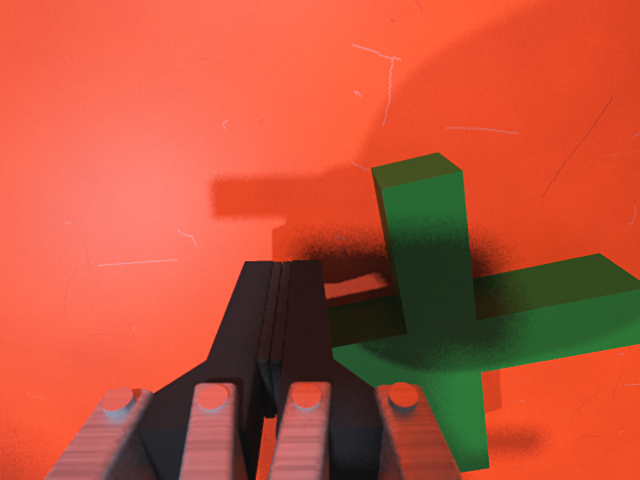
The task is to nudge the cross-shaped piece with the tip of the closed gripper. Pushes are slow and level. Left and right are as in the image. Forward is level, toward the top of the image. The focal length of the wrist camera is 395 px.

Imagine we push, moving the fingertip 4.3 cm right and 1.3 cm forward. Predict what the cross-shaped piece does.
It slides, and turns clockwise by about 25° (seen from above).

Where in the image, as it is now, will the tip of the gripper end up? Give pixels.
(452, 241)

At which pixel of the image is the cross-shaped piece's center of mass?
(435, 331)

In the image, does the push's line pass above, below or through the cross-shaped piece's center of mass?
Above it
